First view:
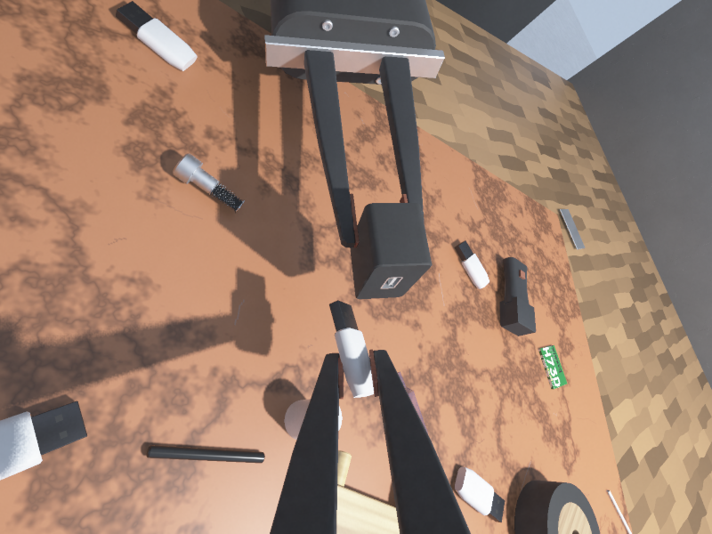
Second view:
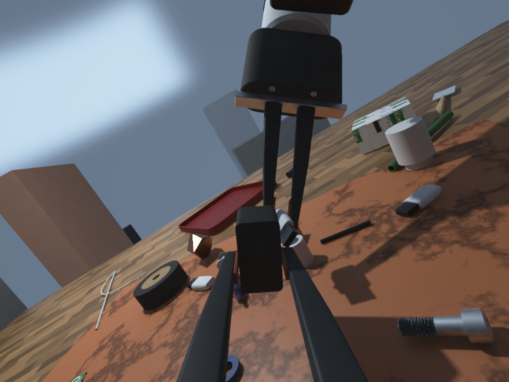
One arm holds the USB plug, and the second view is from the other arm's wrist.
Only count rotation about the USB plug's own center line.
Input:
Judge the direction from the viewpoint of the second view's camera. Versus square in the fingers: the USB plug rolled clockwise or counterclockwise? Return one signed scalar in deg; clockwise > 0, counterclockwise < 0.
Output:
25
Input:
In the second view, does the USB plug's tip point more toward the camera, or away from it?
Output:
toward
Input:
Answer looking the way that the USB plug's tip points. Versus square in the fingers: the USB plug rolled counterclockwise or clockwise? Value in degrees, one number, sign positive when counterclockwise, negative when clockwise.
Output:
25
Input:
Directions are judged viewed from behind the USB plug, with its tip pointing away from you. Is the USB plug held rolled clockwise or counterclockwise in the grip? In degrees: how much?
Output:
counterclockwise, 25°
